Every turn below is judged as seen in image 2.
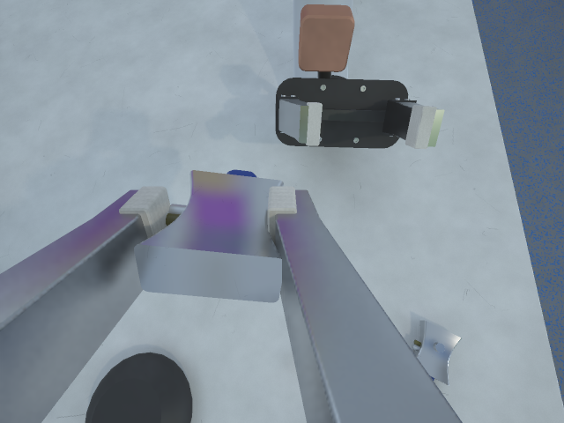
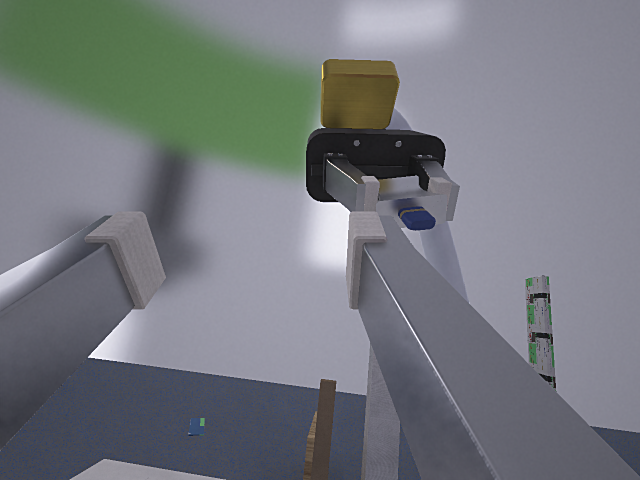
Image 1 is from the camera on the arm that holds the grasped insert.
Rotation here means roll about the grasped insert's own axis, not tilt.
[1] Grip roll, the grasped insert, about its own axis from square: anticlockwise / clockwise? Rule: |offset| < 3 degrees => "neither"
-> anticlockwise

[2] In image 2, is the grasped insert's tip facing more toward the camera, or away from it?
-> toward
